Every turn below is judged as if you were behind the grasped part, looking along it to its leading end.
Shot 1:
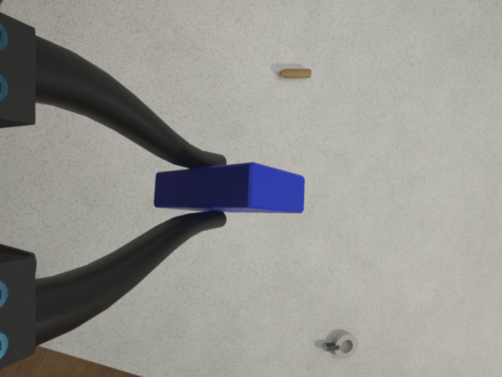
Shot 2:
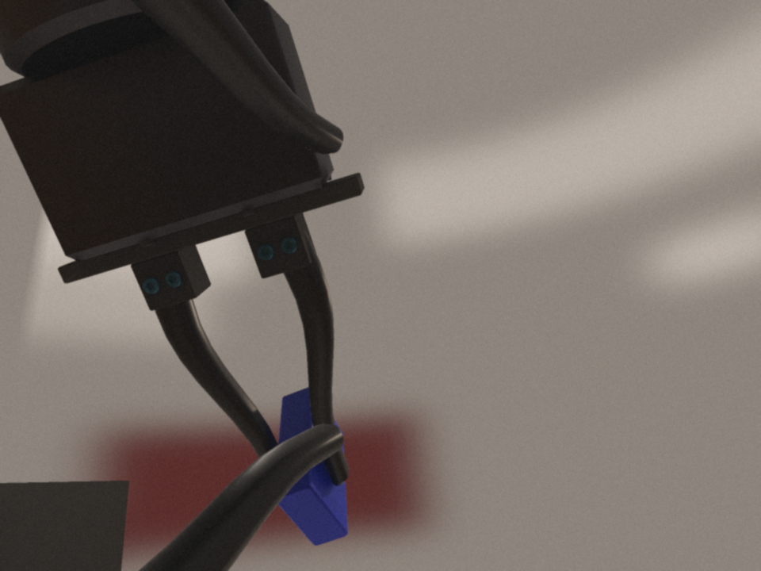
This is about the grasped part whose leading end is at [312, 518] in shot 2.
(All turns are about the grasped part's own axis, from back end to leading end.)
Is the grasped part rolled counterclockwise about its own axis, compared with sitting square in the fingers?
No
